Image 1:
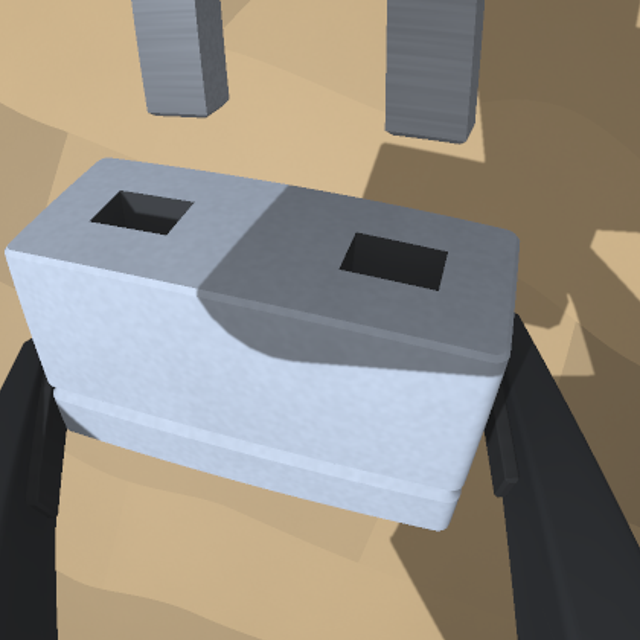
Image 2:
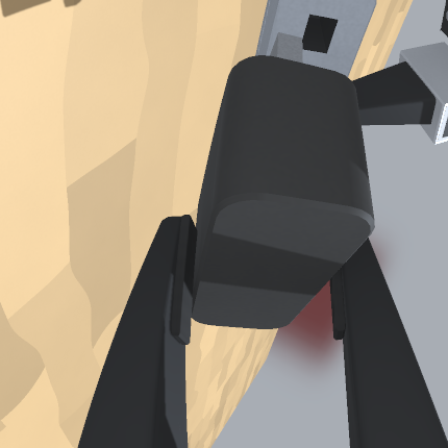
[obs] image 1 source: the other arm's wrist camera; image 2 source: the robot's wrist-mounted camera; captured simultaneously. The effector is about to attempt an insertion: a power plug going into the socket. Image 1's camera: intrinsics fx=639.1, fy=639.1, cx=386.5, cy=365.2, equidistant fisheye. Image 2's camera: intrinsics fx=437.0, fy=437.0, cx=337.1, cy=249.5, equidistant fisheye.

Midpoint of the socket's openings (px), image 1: (261, 232)
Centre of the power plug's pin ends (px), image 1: (301, 118)
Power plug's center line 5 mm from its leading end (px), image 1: (298, 61)
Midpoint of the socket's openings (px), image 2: (304, 81)
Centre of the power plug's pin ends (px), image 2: (267, 94)
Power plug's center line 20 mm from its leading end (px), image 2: (263, 181)
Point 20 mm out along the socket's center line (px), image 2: (312, 149)
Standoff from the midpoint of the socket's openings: 7 mm
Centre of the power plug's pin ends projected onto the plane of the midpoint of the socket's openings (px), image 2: (266, 73)
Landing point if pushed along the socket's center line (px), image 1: (298, 189)
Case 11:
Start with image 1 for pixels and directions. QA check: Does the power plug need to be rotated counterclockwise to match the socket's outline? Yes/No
Yes
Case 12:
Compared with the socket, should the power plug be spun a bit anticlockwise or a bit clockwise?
anticlockwise
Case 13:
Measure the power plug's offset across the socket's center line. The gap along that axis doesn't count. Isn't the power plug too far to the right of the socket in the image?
Yes
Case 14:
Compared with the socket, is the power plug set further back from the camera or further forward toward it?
Further back
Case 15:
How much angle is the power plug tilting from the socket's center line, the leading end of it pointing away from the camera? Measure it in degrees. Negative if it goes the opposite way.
-3.3
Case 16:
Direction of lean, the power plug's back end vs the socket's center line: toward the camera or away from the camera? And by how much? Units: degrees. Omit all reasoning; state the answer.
3.3° away
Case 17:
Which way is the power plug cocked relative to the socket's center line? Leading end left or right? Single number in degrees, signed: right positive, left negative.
5.1
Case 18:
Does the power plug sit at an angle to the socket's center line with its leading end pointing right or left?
Right
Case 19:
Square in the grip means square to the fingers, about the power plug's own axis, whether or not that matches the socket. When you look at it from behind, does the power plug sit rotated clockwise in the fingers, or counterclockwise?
clockwise
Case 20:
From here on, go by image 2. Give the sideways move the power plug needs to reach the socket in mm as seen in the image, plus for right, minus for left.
+7 mm
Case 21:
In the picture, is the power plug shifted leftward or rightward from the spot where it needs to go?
It's shifted leftward.
